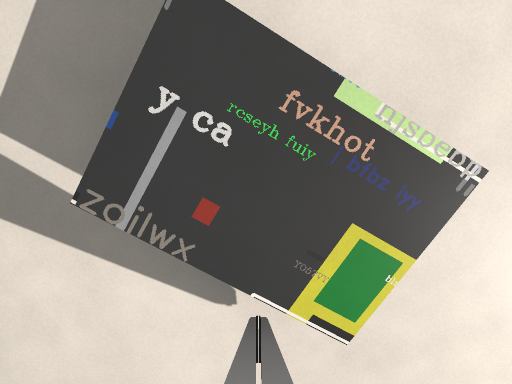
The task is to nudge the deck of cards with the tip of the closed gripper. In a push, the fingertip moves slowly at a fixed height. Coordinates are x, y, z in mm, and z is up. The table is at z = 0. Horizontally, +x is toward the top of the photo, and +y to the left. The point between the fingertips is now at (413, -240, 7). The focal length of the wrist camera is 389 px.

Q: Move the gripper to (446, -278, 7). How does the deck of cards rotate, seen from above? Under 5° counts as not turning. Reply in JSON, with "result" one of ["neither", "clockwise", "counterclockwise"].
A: {"result": "counterclockwise"}
